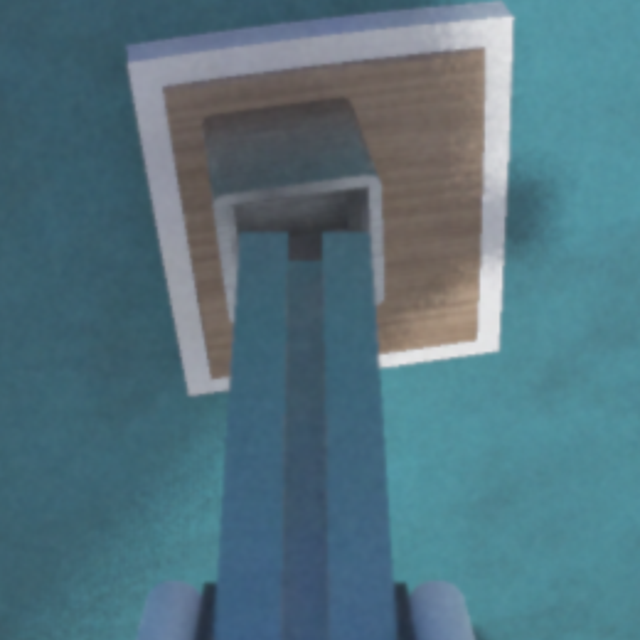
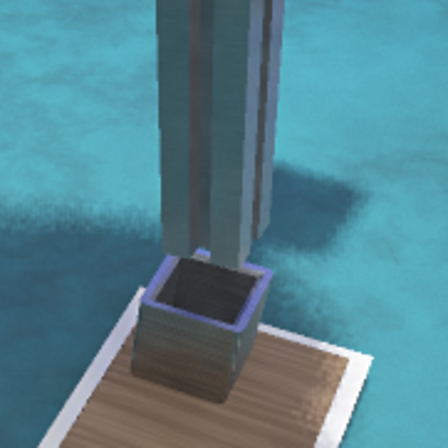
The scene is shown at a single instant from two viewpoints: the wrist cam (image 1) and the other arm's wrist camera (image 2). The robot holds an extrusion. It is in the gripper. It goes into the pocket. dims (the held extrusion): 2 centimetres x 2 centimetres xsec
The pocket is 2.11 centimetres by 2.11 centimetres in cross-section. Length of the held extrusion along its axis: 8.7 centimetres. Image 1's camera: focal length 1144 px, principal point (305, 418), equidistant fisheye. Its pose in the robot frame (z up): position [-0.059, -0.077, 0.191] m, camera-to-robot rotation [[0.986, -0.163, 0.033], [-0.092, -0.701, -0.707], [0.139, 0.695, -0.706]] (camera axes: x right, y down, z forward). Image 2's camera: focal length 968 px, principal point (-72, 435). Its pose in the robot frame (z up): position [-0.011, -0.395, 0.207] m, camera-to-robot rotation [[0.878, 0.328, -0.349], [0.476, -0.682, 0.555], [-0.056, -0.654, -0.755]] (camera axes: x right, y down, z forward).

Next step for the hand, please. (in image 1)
Tilt the extrusion's tail end 8 deg to the right, pivoting on its leading end. Turn it 4 deg anticlockwise, as seen from its tail end. Shift the extrusion 0.7 mm to the right and 3.6 mm away from the viewer. Then guide it straight in.
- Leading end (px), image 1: (305, 282)
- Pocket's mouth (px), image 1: (302, 252)
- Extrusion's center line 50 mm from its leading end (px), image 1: (305, 536)
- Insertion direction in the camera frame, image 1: [-0.14, -0.69, 0.71]
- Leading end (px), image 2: (215, 238)
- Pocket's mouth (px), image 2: (207, 285)
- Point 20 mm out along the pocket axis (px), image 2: (220, 223)
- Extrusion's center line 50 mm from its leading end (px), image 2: (219, 51)
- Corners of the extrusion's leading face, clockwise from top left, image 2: (194, 209), (269, 223), (238, 269), (162, 253)
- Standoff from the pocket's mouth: 12.6 mm
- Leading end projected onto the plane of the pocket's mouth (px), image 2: (207, 276)
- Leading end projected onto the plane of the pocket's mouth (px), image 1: (294, 236)
